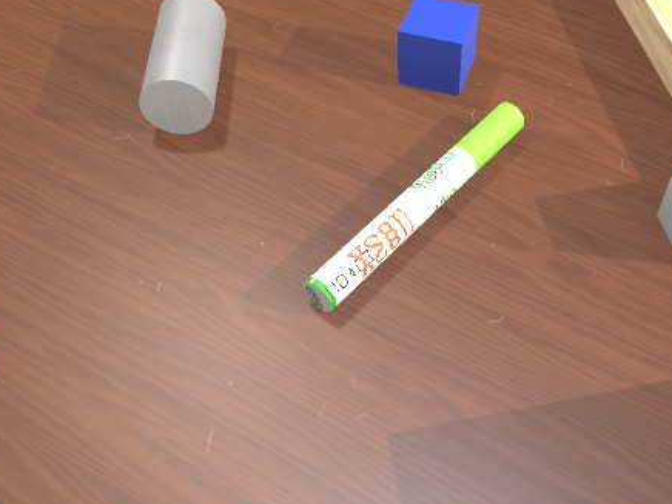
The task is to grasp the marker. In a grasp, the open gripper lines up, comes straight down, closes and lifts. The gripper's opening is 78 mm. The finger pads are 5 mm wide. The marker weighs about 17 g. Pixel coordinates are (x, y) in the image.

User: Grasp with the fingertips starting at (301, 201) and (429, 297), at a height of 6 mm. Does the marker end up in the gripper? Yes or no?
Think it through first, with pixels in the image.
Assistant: Way in: clear.
The fingers overlap it by 10 mm from their tips.
Width at the pads: 15 mm
Once gripped, the pads press on it head-on.
Weight: about 17 g
Center of mass: (423, 197), 38 mm horizontally from the middle of where it's gripped
The pads can hold that.
Answer: Yes
